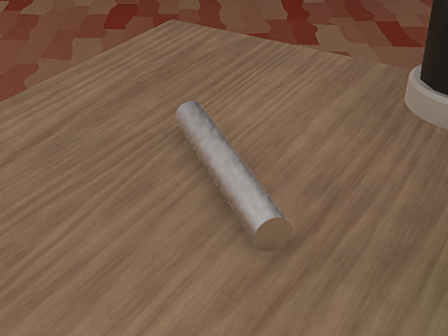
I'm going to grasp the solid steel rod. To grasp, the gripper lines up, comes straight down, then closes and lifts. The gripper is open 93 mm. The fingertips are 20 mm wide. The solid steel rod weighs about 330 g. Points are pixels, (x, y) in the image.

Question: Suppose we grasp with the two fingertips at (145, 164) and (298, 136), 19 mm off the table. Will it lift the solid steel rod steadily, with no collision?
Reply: No
